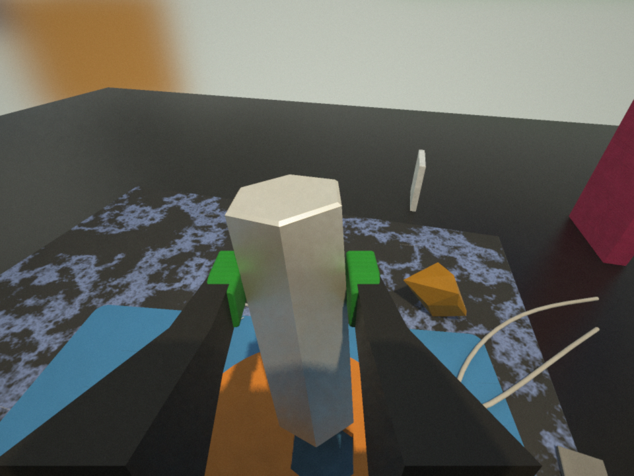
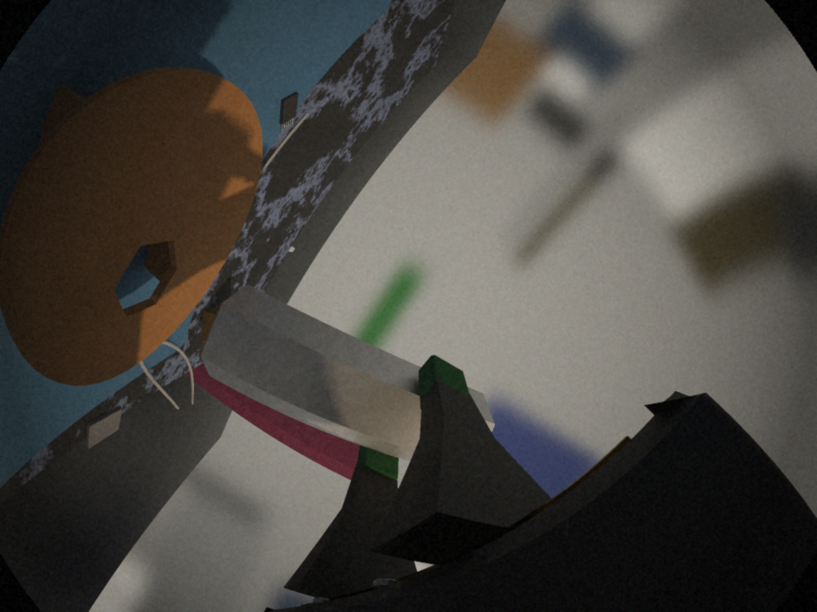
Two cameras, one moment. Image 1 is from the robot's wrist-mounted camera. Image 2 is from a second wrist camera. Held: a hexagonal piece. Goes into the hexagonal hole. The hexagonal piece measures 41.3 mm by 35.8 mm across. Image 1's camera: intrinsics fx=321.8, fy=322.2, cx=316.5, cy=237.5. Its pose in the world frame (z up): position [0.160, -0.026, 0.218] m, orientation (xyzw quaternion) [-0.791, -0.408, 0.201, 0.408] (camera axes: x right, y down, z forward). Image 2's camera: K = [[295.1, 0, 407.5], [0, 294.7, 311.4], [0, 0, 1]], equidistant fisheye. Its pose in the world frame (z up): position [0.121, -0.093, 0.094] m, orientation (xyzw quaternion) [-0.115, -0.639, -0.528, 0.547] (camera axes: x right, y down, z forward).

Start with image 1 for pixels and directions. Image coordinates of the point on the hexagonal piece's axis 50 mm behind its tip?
[306, 335]
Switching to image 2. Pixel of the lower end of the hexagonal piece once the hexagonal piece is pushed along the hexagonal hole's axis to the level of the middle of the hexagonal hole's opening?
[153, 268]
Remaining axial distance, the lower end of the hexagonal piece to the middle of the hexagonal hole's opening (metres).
0.0476 m
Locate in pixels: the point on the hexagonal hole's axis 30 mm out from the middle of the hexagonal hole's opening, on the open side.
[189, 315]
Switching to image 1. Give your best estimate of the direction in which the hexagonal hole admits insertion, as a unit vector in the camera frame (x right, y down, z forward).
[-0.01, 0.81, 0.59]
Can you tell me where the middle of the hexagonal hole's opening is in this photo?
[322, 450]
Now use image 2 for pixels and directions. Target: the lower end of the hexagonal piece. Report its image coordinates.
[225, 329]
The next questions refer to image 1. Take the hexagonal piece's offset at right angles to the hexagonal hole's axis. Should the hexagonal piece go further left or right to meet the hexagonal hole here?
right
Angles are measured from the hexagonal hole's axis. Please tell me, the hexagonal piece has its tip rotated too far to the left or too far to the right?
Too far to the right.
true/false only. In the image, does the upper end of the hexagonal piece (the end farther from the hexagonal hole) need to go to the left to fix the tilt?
false
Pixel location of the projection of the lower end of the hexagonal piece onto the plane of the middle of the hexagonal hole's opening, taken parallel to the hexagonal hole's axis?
[315, 445]
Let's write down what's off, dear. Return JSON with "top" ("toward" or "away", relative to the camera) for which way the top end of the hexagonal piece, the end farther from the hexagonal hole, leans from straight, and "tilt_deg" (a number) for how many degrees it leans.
{"top": "away", "tilt_deg": 5}
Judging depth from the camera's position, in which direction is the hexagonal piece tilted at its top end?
Away from the camera's position
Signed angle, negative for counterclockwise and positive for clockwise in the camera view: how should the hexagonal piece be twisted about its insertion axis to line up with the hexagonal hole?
4°
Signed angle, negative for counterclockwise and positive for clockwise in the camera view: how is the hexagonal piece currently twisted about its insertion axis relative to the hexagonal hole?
-4°
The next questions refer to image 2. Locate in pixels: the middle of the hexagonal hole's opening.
[148, 278]
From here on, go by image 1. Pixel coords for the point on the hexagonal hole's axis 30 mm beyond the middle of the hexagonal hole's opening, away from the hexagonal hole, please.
[324, 426]
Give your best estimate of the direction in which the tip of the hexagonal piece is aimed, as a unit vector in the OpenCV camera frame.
[0.09, 0.86, 0.50]
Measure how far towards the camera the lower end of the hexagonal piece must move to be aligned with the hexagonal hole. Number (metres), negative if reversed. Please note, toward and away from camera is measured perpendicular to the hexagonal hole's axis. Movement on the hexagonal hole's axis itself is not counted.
+0.0021
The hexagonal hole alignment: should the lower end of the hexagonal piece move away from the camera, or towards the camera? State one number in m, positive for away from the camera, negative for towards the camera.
-0.0021
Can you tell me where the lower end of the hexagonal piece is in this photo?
[316, 405]
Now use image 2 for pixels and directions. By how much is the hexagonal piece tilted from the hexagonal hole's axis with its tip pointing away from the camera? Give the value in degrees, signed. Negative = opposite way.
0
